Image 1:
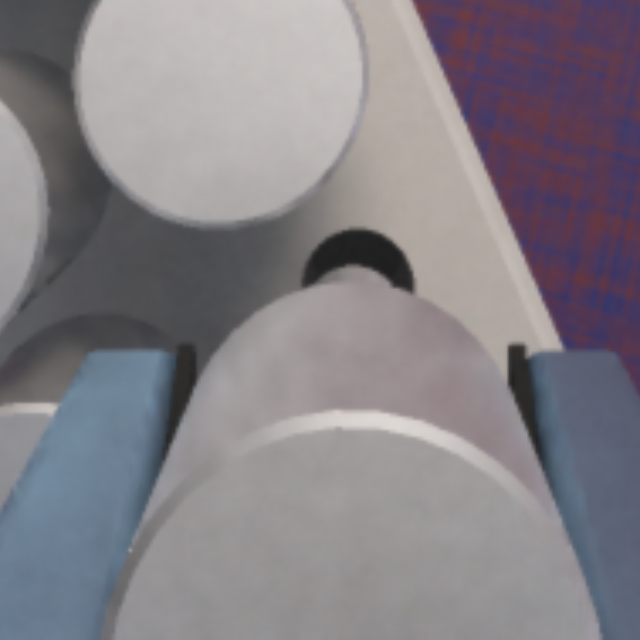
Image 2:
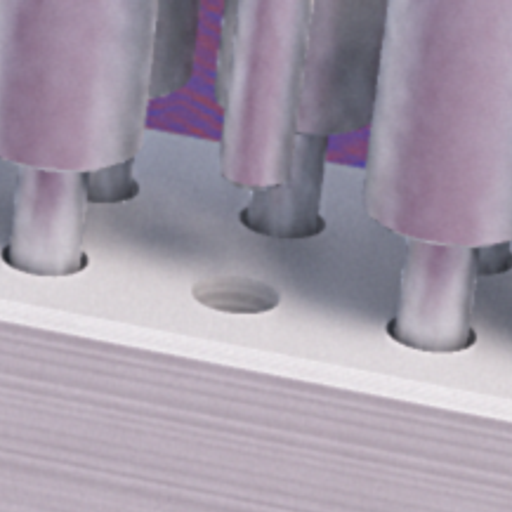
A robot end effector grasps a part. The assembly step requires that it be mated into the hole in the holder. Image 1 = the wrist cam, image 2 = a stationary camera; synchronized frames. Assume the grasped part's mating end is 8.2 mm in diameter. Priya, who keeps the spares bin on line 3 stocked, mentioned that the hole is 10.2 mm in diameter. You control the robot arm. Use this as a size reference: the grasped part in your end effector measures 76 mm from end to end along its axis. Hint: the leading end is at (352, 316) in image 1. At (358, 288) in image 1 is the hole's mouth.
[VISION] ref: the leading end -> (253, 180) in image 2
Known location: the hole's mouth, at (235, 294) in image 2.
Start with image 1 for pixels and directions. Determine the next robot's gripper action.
It's lined up and straight, so guide it straight in.
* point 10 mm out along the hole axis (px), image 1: (358, 308)
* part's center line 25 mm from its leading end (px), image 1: (352, 386)
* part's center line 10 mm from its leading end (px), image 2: (263, 98)
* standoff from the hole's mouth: 14 mm
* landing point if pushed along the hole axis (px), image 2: (239, 294)
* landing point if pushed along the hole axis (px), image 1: (352, 287)

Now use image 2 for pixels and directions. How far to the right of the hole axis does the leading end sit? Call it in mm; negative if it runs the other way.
0
